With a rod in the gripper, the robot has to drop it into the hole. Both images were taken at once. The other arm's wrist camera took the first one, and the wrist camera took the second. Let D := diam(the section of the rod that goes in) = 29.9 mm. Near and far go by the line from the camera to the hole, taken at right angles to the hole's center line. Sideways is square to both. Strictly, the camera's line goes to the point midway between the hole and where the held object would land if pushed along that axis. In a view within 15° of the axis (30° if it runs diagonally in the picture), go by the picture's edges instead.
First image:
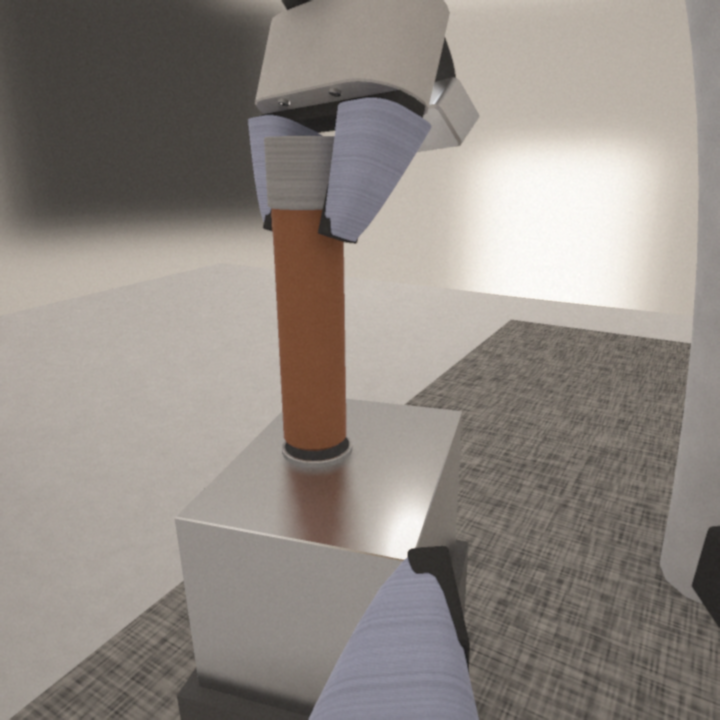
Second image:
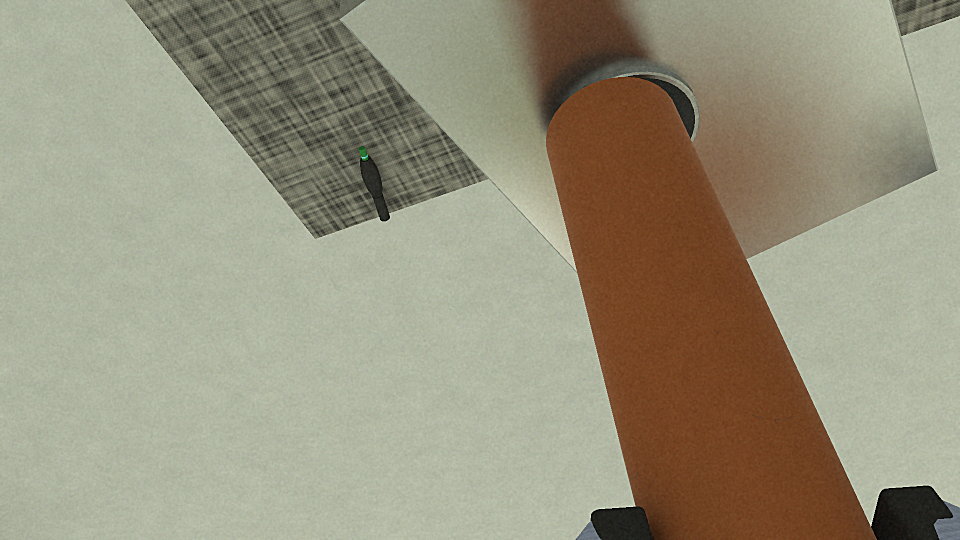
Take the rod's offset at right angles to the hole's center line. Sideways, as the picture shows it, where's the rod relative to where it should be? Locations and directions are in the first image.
Too far left
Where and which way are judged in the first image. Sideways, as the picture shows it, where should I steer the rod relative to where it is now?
Further right
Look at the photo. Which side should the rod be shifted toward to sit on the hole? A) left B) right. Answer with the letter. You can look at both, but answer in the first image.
B
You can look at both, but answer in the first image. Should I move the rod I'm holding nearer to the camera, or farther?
I should move it nearer.
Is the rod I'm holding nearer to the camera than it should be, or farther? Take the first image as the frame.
It's farther than it should be.
